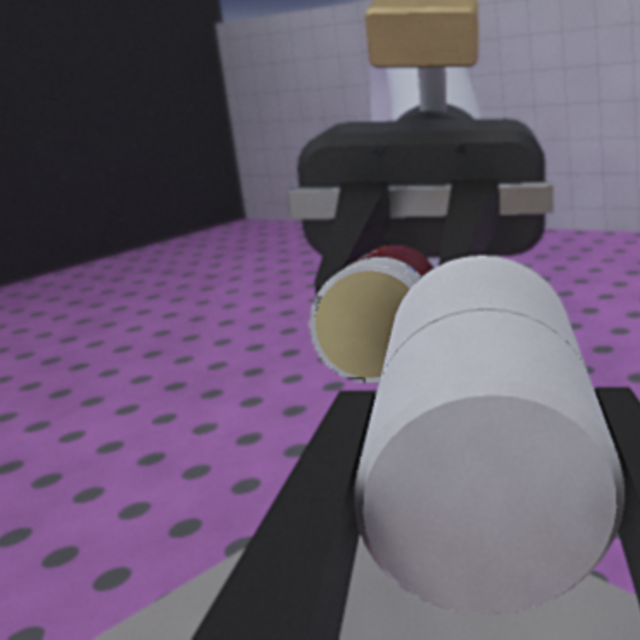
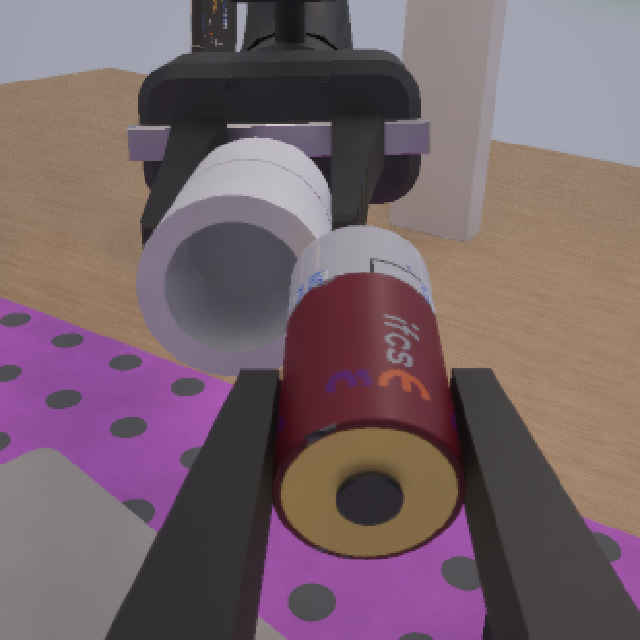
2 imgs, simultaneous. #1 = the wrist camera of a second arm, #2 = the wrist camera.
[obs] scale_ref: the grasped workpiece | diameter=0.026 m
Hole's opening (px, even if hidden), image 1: (481, 341)
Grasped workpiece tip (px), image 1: (369, 324)
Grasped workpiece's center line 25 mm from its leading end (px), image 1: (384, 305)
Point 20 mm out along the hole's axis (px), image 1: (479, 306)
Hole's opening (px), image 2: (234, 288)
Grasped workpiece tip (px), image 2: (360, 284)
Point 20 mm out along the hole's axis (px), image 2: (221, 333)
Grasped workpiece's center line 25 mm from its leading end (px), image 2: (364, 371)
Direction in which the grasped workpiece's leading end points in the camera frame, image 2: [-0.04, -0.44, 0.90]
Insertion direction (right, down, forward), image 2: [-0.05, -0.25, 0.97]
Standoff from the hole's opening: 4.9 mm
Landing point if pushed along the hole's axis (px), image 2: (359, 275)
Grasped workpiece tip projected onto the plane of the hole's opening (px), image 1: (366, 333)
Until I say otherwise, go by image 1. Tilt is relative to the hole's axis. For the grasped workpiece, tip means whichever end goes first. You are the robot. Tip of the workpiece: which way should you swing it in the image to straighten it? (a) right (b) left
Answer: a
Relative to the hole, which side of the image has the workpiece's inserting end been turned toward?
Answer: Left
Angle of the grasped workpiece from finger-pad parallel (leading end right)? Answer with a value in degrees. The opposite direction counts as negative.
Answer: 1
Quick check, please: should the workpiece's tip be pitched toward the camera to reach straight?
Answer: No
